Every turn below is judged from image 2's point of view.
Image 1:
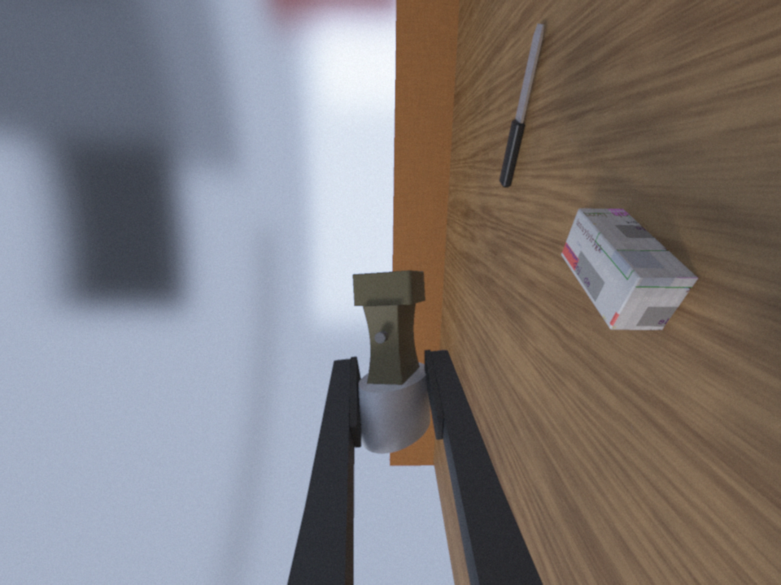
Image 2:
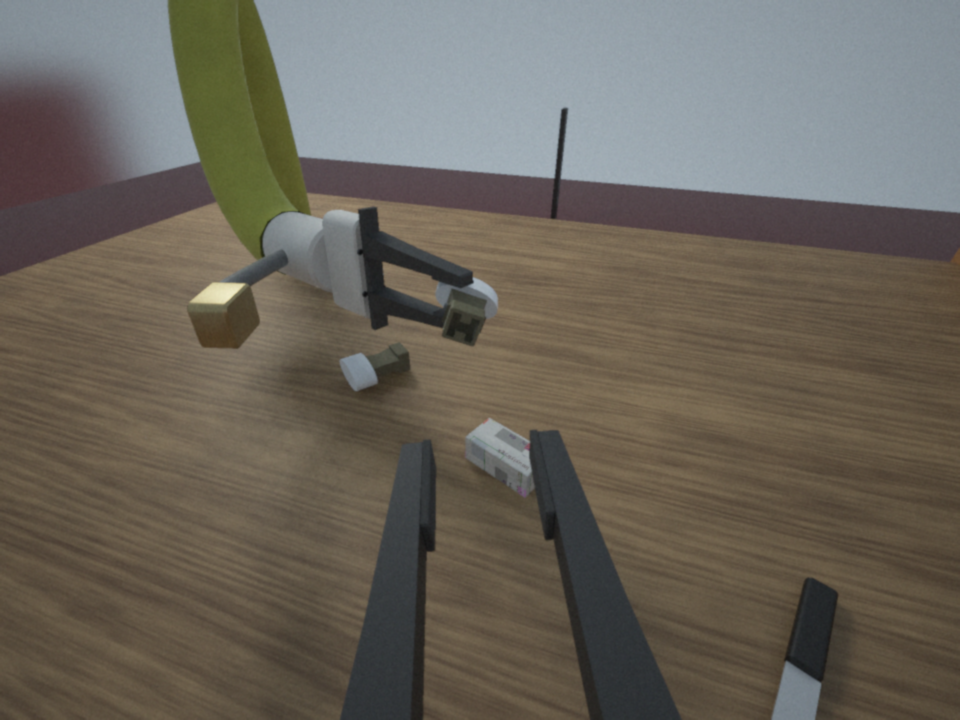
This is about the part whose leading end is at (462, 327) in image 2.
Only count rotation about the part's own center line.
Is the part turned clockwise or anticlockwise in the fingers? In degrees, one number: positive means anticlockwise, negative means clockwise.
-19
